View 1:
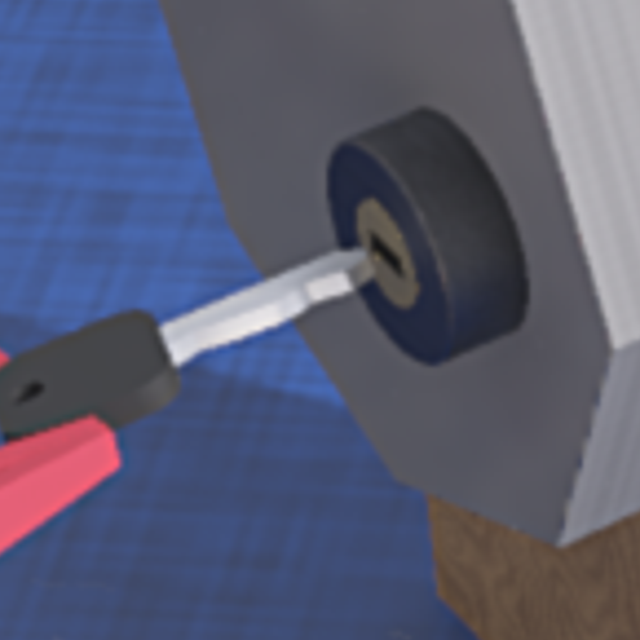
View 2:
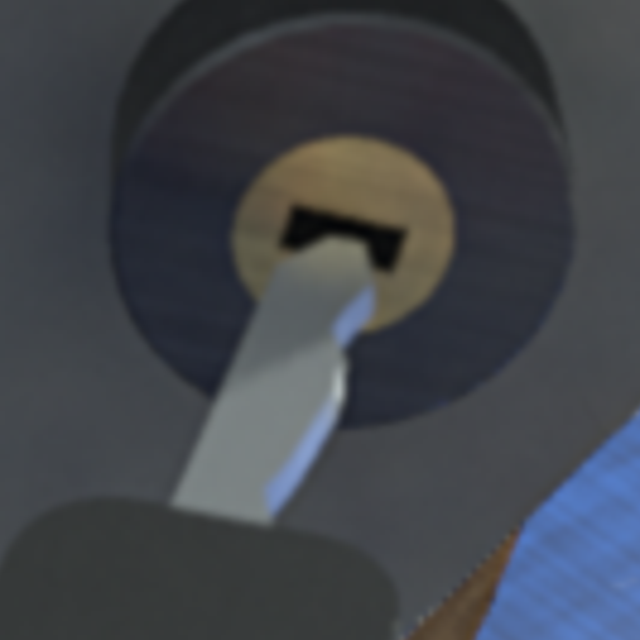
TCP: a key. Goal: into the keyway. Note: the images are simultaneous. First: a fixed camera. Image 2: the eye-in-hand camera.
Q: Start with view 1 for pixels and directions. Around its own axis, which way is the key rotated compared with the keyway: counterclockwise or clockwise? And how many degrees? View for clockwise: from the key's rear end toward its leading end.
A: 14 degrees counterclockwise
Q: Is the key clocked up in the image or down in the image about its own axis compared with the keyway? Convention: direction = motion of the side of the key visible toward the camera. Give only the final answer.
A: Up
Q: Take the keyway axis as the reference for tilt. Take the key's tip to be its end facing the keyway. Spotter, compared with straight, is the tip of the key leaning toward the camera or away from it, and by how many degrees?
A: Toward the camera, 19°
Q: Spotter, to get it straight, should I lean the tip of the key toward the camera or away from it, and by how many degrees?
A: Away from the camera, 19°
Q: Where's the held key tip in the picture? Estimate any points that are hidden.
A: [369, 261]
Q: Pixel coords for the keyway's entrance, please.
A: [386, 254]
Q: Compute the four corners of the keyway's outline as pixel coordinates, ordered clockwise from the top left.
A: [369, 227], [401, 258], [404, 281], [371, 250]
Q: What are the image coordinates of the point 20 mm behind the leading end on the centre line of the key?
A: [196, 335]
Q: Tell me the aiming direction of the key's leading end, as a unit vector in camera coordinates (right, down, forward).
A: [0.92, -0.39, 0.07]
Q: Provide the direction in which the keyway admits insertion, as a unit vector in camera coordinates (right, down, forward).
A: [0.85, -0.37, 0.39]
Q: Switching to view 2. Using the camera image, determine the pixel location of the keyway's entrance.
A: [343, 238]
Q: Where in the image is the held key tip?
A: [345, 258]
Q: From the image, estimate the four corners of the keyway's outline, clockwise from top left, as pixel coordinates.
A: [291, 201], [410, 228], [394, 274], [276, 248]
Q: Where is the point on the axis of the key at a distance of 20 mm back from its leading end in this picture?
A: [246, 498]
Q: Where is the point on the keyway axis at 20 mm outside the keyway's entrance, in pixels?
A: [362, 440]
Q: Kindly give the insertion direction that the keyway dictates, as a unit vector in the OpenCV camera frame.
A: [0.01, -0.68, 0.73]
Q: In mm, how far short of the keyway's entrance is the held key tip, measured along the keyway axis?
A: 2.1 mm
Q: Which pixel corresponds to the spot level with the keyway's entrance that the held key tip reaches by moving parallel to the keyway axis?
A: [343, 239]
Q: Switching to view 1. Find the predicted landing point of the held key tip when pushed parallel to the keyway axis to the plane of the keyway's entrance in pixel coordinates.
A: [386, 254]
